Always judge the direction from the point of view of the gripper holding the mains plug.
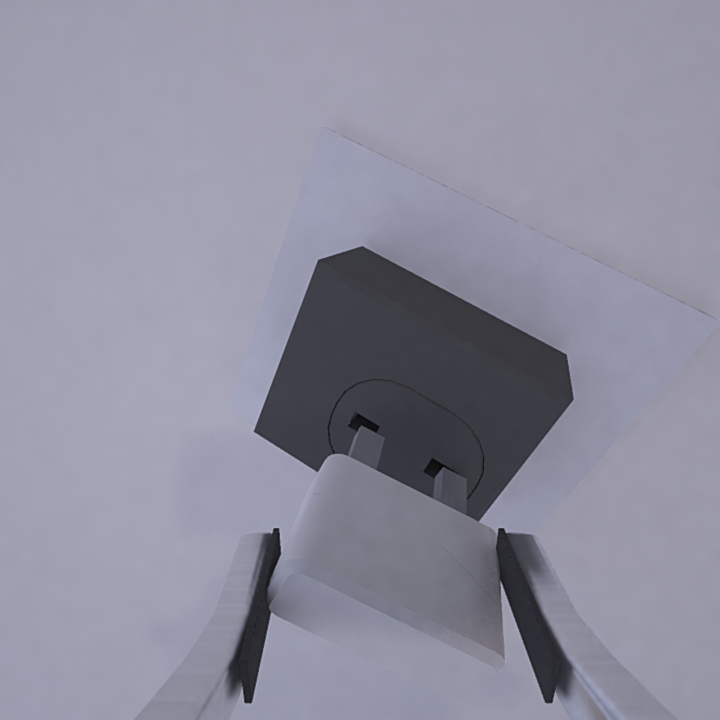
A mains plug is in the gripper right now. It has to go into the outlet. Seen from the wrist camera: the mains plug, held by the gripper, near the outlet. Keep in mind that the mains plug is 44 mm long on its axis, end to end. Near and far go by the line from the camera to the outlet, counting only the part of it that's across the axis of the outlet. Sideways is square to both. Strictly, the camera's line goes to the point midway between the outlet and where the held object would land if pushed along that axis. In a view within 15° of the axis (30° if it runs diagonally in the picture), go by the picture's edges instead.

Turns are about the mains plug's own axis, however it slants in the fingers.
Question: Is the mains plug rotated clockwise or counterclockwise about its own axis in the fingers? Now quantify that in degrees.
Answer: 25° clockwise
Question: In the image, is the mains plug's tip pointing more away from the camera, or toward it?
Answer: Away
